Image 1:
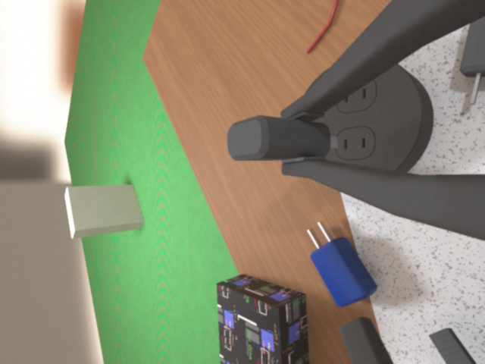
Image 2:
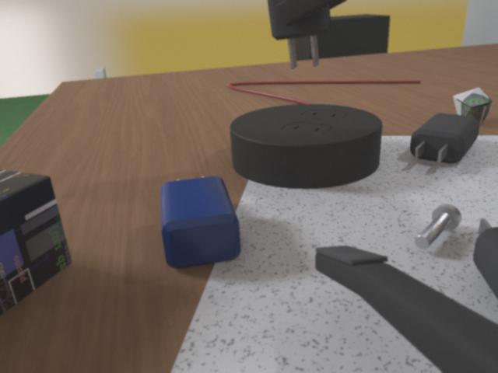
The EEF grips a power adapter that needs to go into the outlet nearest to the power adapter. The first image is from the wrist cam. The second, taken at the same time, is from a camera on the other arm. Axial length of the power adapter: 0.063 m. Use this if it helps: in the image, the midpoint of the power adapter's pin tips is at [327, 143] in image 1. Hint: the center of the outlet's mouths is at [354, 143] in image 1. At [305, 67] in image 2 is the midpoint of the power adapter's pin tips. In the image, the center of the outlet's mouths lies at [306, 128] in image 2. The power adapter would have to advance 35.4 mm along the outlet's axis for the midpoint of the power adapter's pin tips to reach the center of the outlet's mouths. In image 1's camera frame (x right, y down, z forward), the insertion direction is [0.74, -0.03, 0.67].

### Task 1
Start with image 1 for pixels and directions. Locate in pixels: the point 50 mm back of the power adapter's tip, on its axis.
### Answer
[264, 140]

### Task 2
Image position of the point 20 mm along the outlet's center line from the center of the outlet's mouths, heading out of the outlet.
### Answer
[339, 141]

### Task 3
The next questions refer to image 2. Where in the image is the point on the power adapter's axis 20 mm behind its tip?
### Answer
[300, 28]

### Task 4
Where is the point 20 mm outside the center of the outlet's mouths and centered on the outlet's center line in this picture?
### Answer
[306, 94]

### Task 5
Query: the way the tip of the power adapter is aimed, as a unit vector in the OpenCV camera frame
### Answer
[0.16, 0.91, 0.38]

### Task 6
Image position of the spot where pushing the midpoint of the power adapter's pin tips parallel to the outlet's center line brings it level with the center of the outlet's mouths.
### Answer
[305, 129]

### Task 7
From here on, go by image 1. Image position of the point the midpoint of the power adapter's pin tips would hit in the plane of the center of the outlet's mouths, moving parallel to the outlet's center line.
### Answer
[354, 147]

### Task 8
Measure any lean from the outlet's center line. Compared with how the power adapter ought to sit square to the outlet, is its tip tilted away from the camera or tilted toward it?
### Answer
Toward it

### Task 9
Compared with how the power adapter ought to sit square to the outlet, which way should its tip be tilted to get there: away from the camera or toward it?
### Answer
Away from the camera

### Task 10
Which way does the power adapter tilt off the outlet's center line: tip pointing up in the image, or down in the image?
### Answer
Up

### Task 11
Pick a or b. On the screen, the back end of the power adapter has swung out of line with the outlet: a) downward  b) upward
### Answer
a

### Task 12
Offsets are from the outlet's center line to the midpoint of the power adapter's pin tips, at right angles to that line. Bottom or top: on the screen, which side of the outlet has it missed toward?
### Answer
bottom

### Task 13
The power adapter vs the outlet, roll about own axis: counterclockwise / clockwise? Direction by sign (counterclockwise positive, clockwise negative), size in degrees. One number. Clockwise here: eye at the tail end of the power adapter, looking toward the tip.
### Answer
+1.7

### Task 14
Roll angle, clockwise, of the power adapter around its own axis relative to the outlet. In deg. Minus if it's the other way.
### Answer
-1.7

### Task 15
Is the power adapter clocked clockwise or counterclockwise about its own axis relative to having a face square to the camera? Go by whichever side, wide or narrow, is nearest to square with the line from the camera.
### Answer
Counterclockwise
